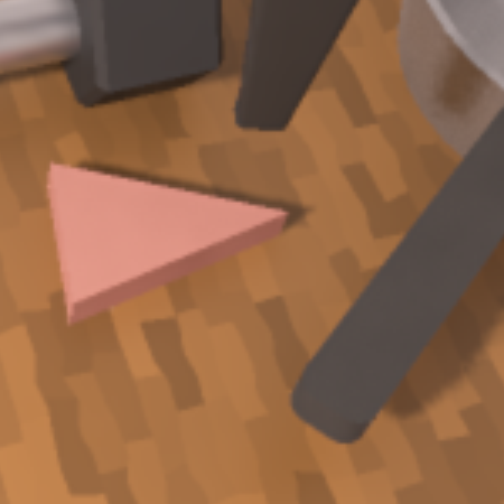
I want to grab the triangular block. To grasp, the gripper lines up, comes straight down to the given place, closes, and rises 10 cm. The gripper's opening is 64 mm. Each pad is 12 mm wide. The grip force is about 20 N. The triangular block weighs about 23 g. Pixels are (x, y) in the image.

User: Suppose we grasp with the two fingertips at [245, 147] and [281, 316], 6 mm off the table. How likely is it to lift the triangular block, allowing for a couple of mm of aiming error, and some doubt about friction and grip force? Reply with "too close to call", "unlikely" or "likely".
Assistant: likely
